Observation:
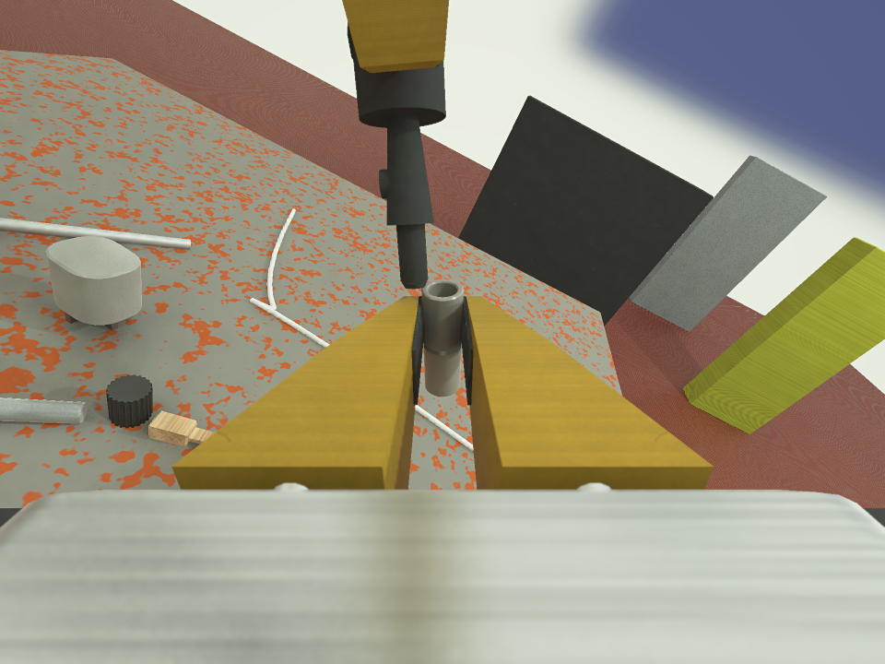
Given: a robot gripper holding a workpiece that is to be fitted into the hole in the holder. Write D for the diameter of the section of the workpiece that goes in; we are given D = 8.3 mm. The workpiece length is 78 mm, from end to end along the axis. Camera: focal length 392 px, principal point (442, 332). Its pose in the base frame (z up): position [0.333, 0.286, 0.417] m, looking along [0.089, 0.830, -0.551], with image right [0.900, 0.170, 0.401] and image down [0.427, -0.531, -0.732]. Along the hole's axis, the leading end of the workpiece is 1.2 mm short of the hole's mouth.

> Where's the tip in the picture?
(414, 287)
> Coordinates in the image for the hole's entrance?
(442, 288)
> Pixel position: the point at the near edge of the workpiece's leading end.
(414, 288)
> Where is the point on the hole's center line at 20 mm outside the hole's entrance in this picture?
(442, 226)
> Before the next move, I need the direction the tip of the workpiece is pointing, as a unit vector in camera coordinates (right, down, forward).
[0.05, 0.96, 0.29]
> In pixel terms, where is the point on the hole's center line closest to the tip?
(442, 285)
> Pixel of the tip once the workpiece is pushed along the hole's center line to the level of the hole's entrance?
(415, 290)
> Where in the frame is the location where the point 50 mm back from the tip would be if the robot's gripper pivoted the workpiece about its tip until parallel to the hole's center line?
(405, 95)
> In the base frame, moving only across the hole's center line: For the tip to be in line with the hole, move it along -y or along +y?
+y
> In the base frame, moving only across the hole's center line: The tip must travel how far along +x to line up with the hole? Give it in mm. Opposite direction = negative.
7.4
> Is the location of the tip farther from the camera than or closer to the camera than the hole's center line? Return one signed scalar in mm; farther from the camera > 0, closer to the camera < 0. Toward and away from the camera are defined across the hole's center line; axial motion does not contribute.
-0.7
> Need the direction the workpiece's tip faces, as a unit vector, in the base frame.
[0.48, -0.26, -0.84]
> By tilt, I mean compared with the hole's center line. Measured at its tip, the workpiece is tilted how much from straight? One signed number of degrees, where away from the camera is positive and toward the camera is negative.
-19.6°
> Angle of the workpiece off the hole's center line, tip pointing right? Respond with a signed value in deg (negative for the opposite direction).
2.1
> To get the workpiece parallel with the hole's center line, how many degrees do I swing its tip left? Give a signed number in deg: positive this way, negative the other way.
2.1
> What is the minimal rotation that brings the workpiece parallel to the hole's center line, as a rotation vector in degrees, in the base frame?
[17, 6, 8]
